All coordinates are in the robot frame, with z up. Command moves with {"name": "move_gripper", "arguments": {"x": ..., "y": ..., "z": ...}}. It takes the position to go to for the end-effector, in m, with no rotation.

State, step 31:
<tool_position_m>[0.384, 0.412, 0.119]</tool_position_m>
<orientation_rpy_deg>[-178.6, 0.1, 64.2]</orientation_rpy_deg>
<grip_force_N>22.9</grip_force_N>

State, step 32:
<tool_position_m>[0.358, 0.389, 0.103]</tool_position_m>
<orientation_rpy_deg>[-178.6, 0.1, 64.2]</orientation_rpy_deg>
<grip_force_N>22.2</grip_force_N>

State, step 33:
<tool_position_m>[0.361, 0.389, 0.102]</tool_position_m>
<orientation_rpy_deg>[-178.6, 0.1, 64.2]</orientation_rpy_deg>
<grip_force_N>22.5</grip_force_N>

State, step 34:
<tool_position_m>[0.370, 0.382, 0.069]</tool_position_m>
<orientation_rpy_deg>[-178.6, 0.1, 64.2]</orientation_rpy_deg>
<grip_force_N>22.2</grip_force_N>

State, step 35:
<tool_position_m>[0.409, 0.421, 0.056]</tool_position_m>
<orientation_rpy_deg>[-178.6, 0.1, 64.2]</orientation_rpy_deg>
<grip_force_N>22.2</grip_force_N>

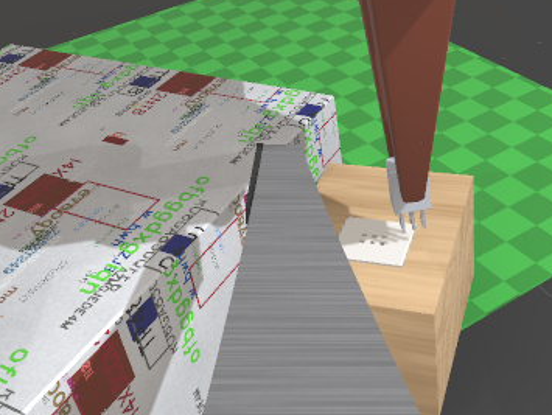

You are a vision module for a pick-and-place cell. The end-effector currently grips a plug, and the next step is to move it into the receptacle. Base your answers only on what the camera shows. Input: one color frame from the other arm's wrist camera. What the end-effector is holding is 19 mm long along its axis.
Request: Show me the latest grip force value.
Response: 22.2 N
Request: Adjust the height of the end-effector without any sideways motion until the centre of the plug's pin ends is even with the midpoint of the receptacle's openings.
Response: {"name": "move_gripper", "arguments": {"x": 0.409, "y": 0.421, "z": 0.051}}
